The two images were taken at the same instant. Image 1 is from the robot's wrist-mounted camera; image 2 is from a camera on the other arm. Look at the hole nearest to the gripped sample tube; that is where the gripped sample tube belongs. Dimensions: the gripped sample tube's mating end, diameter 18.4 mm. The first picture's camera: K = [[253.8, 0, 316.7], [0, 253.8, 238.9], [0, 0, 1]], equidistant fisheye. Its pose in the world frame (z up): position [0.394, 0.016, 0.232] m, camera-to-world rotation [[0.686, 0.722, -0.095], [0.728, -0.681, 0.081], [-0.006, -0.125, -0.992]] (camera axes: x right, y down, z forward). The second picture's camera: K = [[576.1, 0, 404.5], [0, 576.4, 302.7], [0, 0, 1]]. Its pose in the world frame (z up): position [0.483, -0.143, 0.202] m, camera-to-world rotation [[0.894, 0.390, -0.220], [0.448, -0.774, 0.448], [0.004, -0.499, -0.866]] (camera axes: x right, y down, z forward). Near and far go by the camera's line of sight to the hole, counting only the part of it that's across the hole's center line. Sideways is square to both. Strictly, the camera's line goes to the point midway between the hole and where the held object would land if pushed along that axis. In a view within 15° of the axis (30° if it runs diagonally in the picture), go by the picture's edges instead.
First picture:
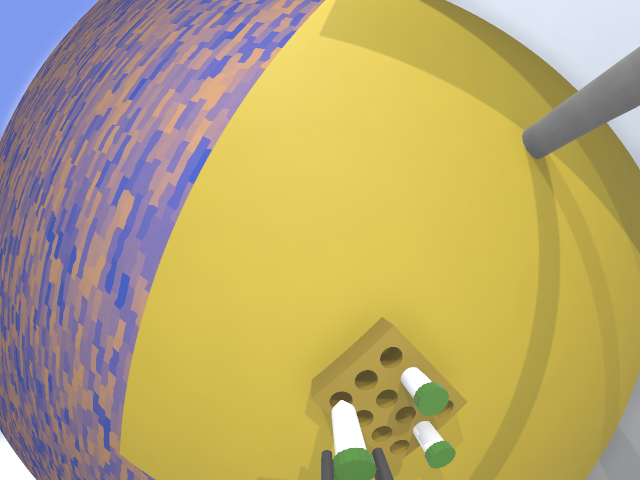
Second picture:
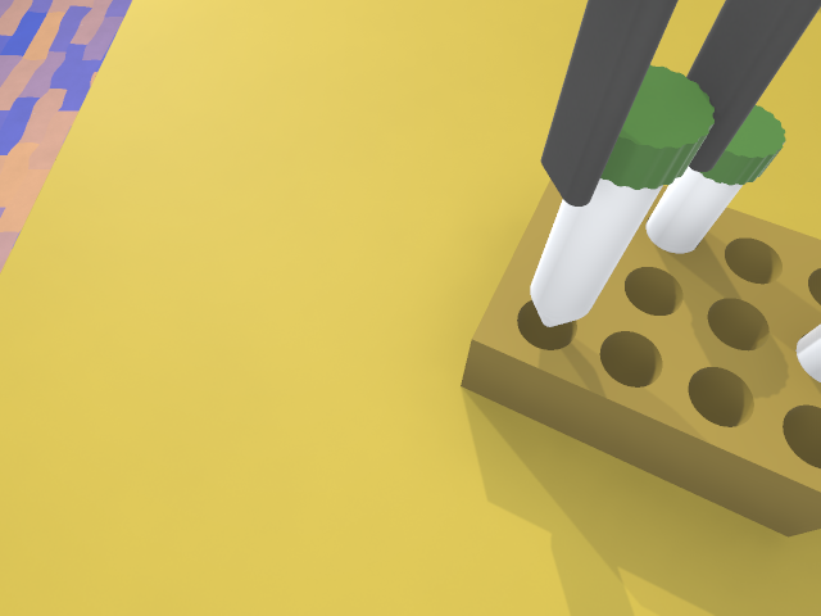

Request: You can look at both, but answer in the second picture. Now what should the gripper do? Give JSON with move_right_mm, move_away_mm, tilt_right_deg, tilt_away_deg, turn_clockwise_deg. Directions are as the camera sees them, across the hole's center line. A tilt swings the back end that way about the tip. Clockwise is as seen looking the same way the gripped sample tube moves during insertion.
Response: {"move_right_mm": -0.2, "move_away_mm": -0.1, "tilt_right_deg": 0, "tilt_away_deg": 0, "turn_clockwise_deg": 0}
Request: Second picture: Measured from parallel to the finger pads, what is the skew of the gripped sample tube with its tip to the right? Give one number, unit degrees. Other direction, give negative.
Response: 0
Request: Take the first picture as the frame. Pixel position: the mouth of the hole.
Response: [341, 401]
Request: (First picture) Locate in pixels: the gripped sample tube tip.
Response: [341, 402]
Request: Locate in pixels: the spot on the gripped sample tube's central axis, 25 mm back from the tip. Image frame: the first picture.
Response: [344, 418]
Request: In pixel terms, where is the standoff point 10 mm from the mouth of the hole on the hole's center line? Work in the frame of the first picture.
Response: [342, 406]
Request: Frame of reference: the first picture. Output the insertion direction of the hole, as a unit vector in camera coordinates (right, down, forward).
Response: [0.01, 0.12, 0.99]
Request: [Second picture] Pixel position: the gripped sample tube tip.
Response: [549, 320]
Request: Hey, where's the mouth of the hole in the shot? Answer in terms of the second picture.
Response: [547, 323]
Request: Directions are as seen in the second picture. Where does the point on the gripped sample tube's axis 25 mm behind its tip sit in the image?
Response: [569, 278]
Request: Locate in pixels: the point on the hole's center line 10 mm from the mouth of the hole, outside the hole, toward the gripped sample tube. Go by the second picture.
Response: [554, 307]
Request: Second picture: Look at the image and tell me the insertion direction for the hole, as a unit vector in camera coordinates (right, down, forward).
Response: [0.00, 0.50, 0.87]
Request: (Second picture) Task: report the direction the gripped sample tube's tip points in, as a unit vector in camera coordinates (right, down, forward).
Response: [-0.01, 0.50, 0.87]
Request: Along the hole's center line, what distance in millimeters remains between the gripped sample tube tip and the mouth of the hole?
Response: 1.9 mm
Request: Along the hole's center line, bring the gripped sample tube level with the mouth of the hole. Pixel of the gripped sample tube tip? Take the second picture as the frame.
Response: [547, 323]
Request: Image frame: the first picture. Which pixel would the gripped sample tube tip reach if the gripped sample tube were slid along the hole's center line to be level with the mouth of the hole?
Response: [341, 401]
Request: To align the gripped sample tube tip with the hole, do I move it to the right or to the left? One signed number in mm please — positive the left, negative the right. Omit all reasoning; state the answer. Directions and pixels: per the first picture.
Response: 0.2
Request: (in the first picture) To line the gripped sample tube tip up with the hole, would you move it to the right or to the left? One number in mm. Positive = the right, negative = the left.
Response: -0.2
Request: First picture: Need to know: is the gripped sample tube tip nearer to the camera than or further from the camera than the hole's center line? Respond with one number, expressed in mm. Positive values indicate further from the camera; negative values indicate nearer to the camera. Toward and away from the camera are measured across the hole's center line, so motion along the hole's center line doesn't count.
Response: 0.2
